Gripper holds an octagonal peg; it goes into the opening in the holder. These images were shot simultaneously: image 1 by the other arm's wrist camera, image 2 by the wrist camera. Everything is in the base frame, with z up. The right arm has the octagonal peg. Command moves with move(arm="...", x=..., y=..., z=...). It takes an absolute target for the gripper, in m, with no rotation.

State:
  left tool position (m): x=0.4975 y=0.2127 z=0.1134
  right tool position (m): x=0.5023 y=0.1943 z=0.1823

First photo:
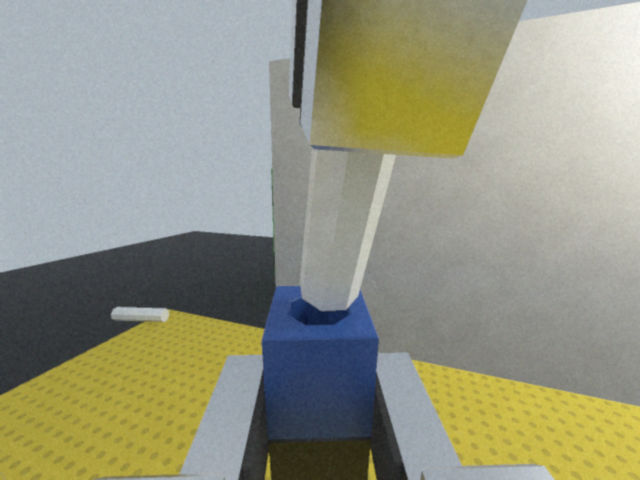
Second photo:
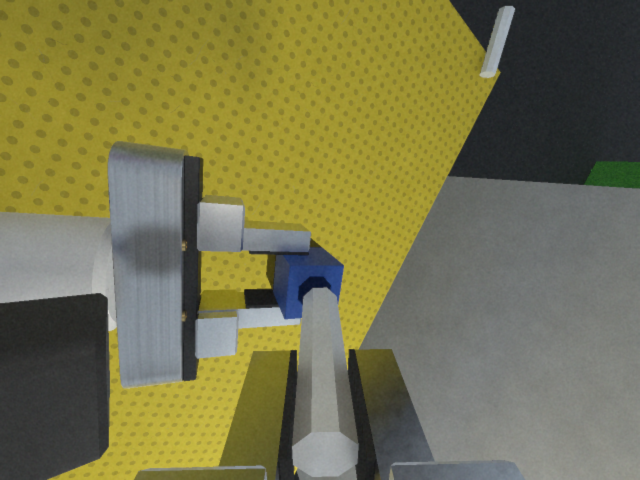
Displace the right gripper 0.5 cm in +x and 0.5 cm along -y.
move(arm="right", x=0.5073, y=0.1893, z=0.1823)
